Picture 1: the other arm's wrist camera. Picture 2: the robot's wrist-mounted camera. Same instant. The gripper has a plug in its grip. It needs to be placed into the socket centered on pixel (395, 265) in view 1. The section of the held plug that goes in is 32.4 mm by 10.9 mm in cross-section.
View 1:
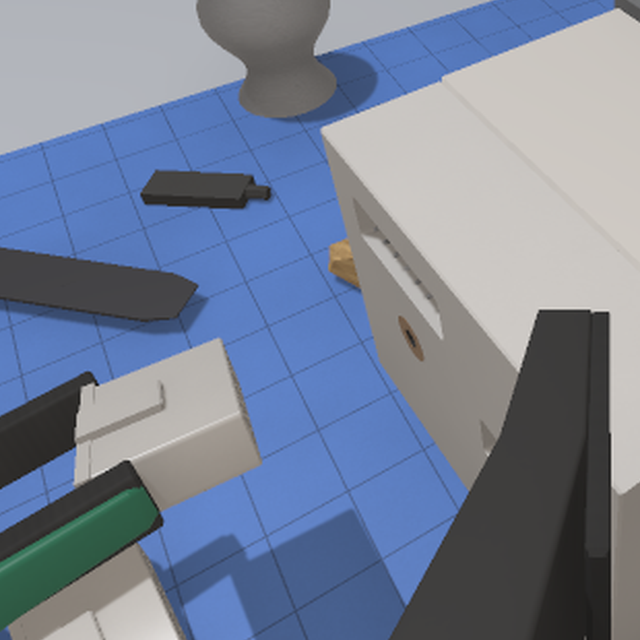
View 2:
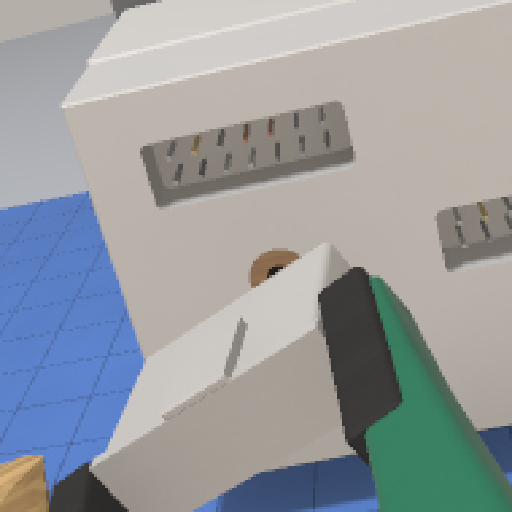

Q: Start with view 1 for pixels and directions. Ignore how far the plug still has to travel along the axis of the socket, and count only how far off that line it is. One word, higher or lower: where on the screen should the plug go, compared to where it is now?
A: higher

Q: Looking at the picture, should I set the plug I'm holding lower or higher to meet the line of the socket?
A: higher

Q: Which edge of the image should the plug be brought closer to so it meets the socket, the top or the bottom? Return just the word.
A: top

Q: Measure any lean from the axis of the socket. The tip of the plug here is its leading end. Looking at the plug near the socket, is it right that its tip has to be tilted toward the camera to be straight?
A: No

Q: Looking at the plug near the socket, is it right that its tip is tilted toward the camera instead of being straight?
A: Yes

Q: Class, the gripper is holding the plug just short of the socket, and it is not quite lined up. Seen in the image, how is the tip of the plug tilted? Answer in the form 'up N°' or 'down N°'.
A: down 5°

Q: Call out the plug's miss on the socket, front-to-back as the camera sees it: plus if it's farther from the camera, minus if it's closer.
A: +11 mm
